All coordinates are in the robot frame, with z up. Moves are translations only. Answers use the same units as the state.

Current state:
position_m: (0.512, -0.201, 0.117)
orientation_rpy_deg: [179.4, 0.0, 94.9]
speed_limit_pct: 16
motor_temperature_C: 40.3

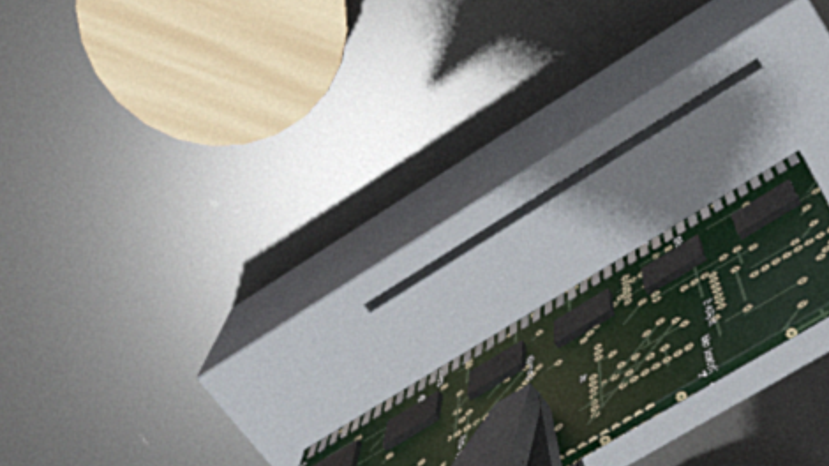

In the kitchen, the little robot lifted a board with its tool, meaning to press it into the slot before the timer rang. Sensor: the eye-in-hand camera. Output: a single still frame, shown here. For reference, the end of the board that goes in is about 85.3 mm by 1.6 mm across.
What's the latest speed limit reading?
16%
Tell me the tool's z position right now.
0.117 m
